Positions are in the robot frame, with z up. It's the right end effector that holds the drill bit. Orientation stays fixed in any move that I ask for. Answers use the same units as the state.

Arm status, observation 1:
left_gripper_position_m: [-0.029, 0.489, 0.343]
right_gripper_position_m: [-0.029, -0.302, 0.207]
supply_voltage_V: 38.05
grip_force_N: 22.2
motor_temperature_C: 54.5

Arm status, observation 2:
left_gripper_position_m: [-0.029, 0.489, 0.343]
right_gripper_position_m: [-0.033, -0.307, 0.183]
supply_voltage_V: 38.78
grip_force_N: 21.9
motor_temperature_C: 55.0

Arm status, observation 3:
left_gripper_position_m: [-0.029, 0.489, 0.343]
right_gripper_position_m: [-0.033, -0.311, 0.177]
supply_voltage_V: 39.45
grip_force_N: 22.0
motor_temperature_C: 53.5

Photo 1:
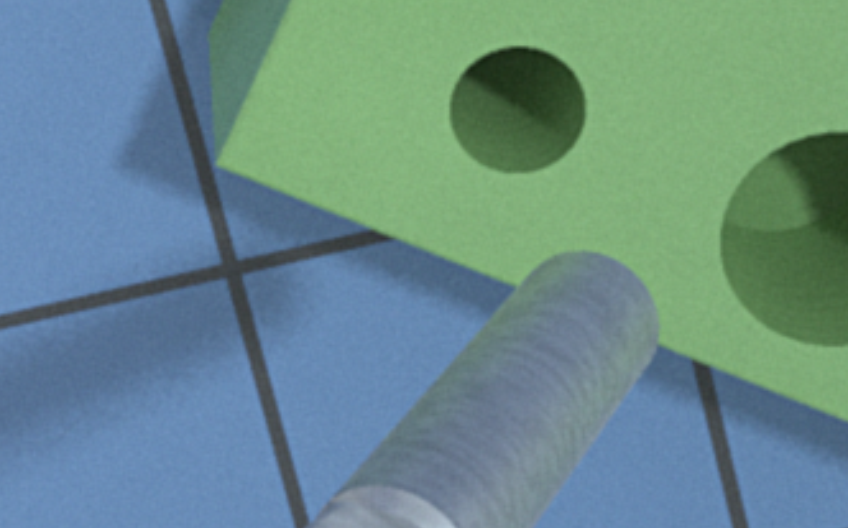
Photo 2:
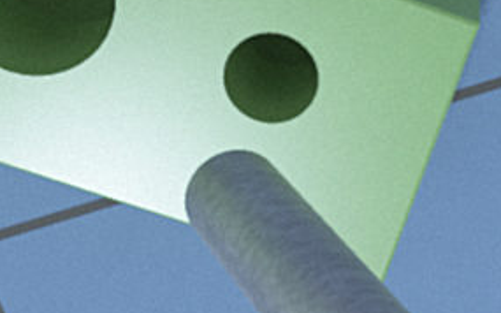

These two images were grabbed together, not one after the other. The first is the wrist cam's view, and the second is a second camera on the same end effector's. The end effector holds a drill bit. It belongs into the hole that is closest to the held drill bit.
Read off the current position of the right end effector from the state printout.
[-0.033, -0.311, 0.177]
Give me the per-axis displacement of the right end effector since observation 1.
[-0.004, -0.009, -0.030]
